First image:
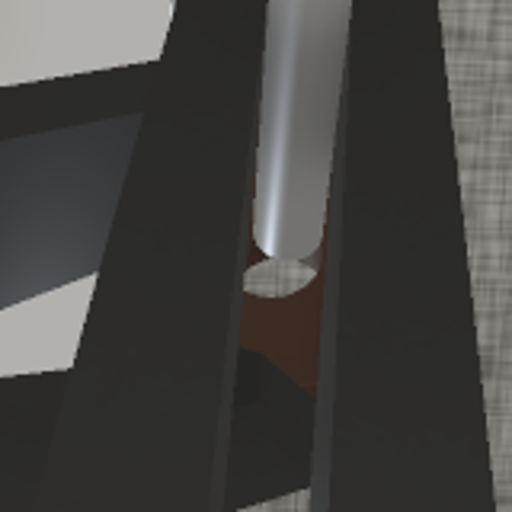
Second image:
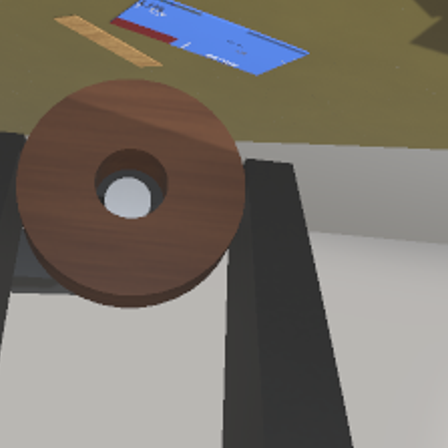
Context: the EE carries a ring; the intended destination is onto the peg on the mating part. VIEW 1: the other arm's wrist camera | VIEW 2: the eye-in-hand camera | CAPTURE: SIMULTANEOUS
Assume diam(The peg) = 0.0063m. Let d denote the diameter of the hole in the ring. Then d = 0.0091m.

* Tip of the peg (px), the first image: [287, 232]
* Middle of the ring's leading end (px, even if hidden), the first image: [273, 255]
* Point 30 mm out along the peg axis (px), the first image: [273, 390]
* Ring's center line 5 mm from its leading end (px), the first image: [277, 284]
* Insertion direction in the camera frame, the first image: [0.09, -0.68, -0.73]
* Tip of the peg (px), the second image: [127, 200]
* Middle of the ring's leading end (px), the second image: [129, 201]
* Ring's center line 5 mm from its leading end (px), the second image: [130, 189]
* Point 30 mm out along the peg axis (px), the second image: [135, 139]
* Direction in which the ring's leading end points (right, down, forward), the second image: [-0.09, 0.30, 0.95]
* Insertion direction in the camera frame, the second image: [-0.08, 0.19, 0.98]
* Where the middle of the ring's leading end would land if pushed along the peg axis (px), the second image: [128, 208]
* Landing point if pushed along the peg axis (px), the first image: [275, 229]
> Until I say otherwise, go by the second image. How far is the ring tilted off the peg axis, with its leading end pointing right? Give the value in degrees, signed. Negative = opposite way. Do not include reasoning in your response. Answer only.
-1
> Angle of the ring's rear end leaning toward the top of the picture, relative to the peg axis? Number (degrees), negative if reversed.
7
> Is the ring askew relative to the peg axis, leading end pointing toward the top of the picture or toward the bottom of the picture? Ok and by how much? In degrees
Down, 7°
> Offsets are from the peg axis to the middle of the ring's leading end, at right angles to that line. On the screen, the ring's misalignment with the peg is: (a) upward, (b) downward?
(b) downward
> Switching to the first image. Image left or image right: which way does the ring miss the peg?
Image left
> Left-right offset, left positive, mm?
1.1 mm
